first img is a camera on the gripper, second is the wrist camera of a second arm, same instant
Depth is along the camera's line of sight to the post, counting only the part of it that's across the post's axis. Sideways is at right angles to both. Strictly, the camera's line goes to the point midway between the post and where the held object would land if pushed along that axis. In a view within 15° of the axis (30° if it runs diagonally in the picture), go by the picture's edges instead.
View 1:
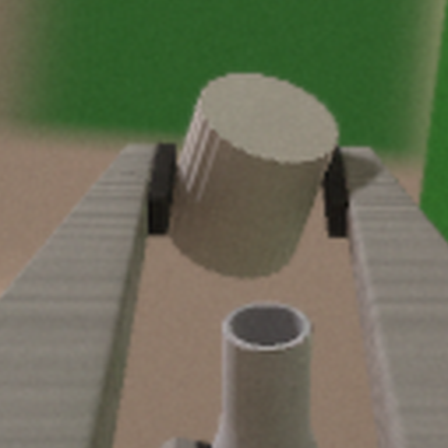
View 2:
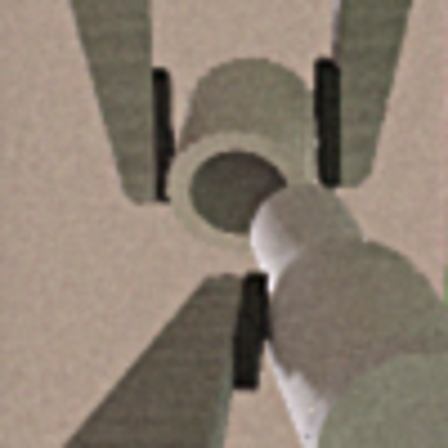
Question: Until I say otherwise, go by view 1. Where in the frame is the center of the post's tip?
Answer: (267, 325)

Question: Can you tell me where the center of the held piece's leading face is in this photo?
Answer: (229, 229)

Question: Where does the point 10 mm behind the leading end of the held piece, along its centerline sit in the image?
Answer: (249, 173)

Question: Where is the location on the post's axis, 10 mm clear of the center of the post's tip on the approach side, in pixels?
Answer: (267, 261)

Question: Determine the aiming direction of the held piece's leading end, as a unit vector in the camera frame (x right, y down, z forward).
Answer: [-0.27, 0.85, 0.45]

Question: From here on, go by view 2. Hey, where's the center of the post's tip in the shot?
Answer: (301, 231)

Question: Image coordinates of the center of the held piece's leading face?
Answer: (239, 193)

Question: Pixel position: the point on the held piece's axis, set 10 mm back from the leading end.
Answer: (246, 152)

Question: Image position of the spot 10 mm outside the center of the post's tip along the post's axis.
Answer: (286, 202)

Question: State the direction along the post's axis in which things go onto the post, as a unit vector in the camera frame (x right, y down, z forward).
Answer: [0.23, 0.26, -0.94]

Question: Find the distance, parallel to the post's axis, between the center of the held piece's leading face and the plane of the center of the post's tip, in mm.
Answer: 14.8 mm

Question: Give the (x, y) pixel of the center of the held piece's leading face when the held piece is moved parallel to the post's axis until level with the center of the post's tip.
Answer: (258, 236)

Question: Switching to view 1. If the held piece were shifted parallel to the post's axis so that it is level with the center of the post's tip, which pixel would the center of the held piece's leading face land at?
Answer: (229, 324)

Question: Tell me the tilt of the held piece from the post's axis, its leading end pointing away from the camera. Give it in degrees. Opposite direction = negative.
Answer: 13

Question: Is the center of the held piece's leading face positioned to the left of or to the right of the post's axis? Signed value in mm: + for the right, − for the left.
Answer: -5.3

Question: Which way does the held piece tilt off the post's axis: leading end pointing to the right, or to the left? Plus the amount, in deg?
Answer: left, 15°

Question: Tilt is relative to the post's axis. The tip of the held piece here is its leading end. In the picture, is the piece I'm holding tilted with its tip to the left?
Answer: Yes
